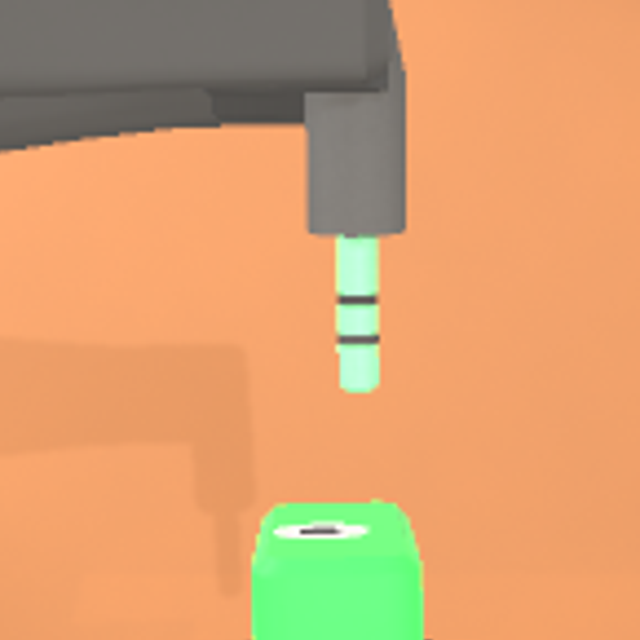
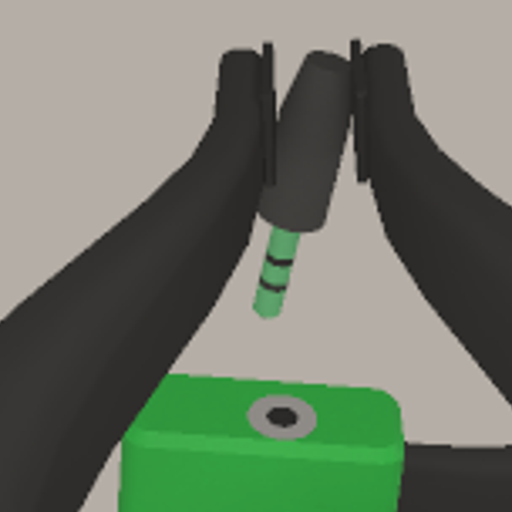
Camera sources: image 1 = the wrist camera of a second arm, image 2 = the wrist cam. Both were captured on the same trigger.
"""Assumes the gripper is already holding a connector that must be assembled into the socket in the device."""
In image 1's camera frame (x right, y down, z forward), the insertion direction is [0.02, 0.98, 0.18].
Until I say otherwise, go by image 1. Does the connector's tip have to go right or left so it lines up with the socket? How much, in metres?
Left, 0.004 m
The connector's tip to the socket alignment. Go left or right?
Left
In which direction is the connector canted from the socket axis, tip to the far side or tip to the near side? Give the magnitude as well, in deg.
Far side, 8°
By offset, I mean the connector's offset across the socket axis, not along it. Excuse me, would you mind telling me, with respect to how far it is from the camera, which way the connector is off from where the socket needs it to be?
Too far from the camera
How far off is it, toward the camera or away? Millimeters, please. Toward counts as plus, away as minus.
-3 mm
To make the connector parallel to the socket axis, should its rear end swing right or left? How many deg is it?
0°
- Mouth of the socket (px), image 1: (320, 531)
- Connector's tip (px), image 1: (359, 389)
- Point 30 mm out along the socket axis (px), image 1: (312, 184)
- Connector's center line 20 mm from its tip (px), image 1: (355, 160)
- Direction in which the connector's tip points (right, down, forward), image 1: [0.02, 0.95, 0.30]
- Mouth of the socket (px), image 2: (282, 417)
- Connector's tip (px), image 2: (265, 313)
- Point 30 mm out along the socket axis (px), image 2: (304, 200)
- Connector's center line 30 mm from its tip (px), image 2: (320, 93)
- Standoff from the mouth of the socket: 0.012 m
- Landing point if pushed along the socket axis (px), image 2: (257, 396)
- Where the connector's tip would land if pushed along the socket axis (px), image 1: (361, 525)
